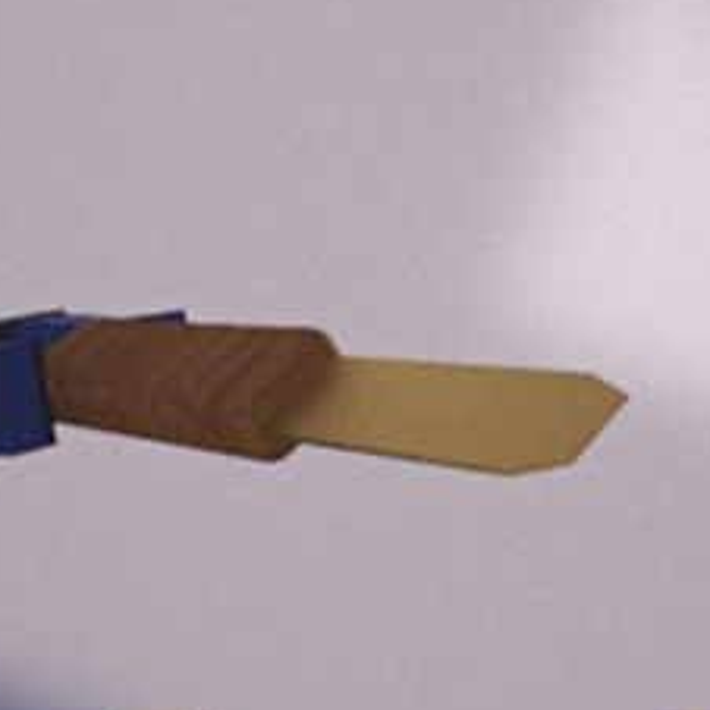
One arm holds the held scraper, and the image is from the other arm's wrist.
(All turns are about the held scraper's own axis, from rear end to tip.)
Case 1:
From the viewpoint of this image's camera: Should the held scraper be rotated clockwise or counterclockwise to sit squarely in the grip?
clockwise
